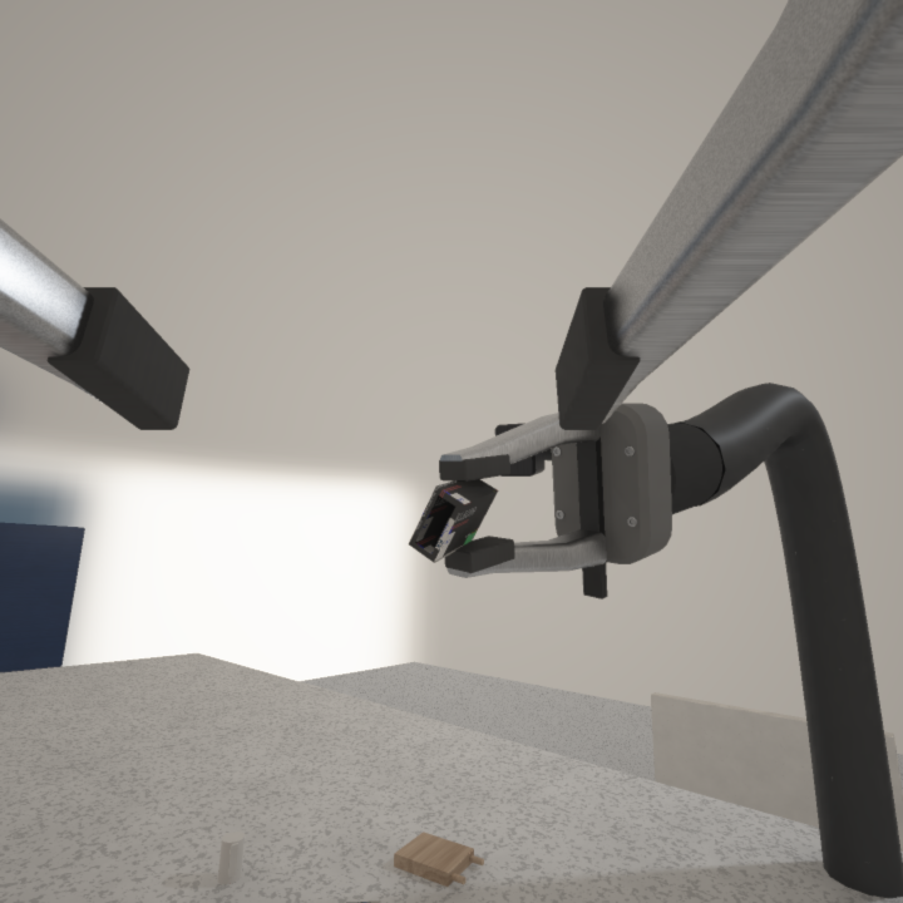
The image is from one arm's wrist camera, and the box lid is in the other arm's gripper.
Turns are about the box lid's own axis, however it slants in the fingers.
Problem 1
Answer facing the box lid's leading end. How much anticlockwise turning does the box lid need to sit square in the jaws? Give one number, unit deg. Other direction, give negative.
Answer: 32
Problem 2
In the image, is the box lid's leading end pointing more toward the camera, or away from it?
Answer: Toward
